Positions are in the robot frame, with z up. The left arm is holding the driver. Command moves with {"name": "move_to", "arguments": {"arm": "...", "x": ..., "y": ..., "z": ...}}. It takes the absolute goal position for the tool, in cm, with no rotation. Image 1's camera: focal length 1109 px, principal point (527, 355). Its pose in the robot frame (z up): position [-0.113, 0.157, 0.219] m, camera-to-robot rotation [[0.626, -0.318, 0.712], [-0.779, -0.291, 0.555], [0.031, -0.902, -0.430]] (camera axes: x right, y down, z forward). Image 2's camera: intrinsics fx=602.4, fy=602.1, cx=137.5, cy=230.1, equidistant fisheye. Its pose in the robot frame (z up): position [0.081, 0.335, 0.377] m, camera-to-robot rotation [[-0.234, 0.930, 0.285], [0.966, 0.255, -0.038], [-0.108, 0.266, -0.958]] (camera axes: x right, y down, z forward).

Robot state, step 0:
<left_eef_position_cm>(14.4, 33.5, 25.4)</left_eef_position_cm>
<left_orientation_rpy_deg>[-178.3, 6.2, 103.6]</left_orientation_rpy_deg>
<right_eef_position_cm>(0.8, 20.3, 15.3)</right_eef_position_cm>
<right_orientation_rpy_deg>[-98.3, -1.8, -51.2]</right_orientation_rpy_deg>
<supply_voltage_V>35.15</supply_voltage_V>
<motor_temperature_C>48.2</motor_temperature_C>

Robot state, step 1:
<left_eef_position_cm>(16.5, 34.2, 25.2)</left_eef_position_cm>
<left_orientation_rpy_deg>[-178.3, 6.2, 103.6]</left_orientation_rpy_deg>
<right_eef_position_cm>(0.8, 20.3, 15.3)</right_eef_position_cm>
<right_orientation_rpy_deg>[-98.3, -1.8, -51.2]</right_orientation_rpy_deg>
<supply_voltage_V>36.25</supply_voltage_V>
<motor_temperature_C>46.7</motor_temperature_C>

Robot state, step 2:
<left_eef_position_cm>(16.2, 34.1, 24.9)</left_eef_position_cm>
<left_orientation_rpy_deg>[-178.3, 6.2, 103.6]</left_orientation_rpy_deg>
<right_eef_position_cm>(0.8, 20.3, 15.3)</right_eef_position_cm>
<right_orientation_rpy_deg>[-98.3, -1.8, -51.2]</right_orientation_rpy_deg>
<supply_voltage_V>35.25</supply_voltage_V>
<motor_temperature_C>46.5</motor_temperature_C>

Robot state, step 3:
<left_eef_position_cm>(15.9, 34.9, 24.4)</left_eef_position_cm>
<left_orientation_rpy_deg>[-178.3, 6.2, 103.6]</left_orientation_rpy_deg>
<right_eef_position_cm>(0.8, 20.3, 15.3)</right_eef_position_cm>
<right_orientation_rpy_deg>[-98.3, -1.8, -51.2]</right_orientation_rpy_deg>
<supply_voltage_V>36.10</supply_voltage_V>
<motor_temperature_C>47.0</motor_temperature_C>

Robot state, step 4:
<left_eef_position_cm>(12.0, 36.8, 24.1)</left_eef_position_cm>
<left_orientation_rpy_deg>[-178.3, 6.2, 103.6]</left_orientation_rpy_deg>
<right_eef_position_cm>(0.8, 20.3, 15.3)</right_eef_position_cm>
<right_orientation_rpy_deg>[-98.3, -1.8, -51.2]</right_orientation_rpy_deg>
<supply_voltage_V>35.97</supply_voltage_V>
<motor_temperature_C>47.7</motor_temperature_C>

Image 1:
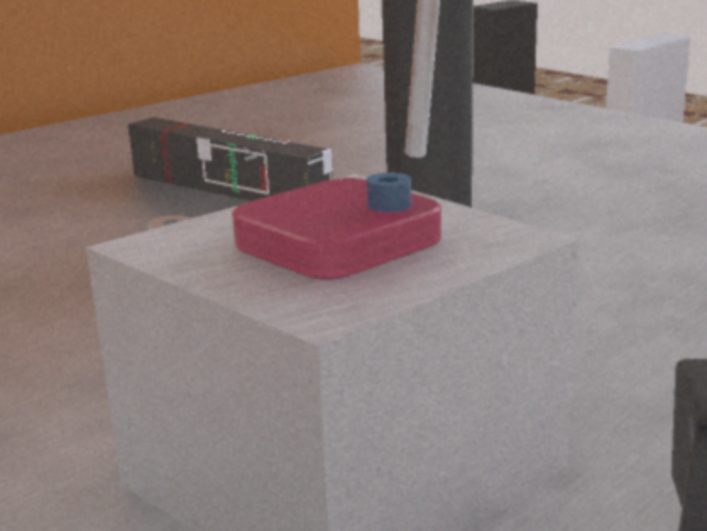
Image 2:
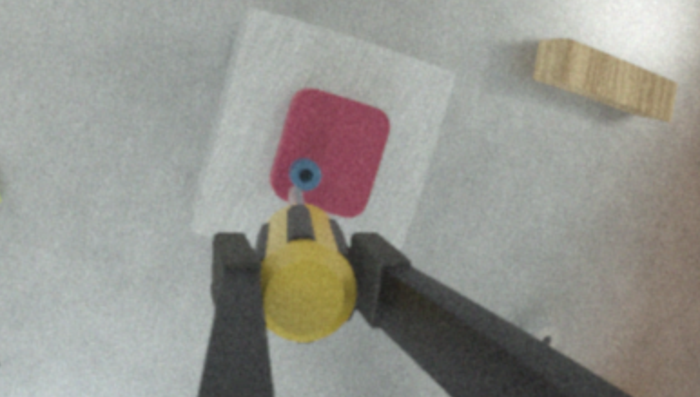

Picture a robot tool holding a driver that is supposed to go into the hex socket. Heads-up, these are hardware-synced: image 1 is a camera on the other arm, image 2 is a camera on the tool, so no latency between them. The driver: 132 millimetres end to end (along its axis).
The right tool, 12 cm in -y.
{"name": "move_to", "arguments": {"arm": "right", "x": 0.8, "y": 8.3, "z": 15.3}}

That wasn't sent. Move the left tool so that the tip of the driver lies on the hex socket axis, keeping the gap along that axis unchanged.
{"name": "move_to", "arguments": {"arm": "left", "x": 11.3, "y": 37.2, "z": 24.1}}

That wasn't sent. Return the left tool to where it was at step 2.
{"name": "move_to", "arguments": {"arm": "left", "x": 16.2, "y": 34.1, "z": 24.9}}
